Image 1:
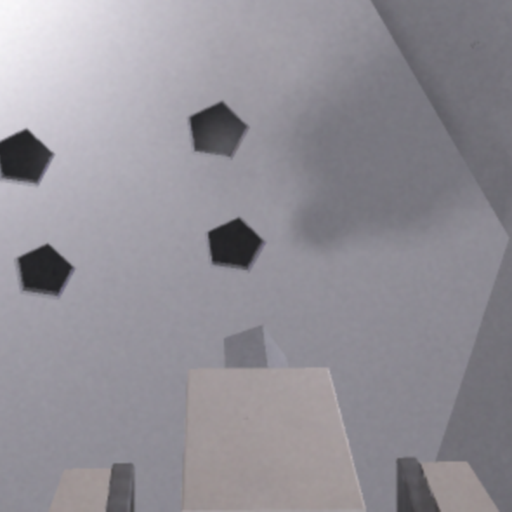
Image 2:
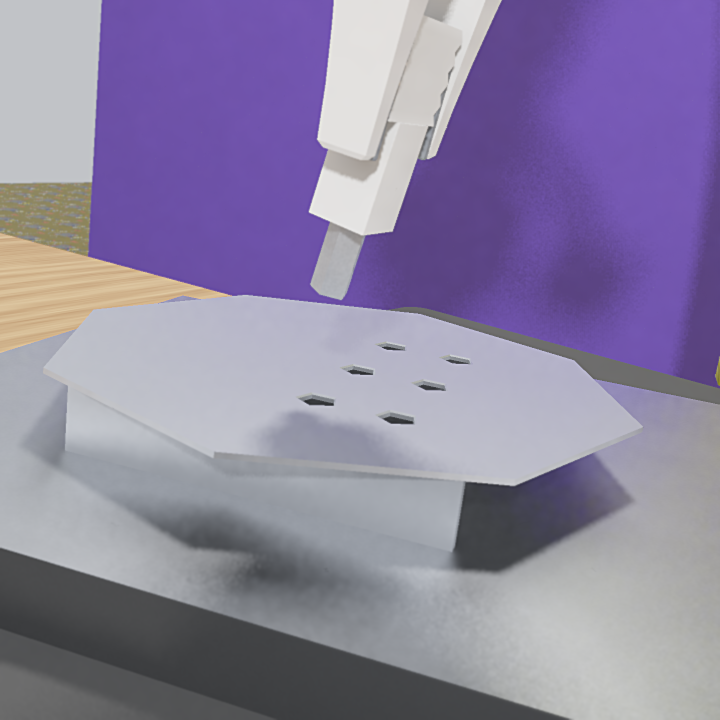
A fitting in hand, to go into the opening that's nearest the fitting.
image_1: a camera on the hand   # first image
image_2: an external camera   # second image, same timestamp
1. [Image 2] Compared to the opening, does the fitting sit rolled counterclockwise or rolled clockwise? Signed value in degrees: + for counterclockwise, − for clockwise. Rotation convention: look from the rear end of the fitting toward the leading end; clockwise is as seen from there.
-7
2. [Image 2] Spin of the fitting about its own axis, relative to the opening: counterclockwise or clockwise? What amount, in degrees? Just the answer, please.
7° clockwise
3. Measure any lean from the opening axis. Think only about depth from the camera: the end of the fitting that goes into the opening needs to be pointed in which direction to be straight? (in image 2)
Toward the camera
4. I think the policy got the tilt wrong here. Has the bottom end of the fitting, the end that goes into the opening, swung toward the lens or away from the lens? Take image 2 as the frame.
away
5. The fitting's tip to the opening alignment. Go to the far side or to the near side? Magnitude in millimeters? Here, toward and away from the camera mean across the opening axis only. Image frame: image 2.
1 mm to the far side
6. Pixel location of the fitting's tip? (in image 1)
(252, 356)
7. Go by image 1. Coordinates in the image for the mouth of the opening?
(233, 246)
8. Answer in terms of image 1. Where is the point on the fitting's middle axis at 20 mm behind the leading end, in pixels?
(259, 432)
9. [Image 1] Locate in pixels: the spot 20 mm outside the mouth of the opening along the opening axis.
(239, 315)
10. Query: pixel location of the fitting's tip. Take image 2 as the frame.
(328, 292)
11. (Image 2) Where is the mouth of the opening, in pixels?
(317, 399)
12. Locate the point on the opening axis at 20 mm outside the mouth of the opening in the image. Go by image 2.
(326, 328)
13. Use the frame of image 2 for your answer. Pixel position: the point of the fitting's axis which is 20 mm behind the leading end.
(352, 220)
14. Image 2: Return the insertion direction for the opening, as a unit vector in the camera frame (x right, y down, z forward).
[-0.13, 0.96, 0.26]
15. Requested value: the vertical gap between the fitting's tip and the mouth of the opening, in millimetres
30
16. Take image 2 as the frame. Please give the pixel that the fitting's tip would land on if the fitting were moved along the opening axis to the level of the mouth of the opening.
(315, 400)
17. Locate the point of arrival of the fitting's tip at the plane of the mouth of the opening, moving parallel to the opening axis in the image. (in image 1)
(241, 245)
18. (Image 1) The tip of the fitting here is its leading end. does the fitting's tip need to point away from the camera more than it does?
no
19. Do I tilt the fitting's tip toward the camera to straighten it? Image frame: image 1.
Yes.
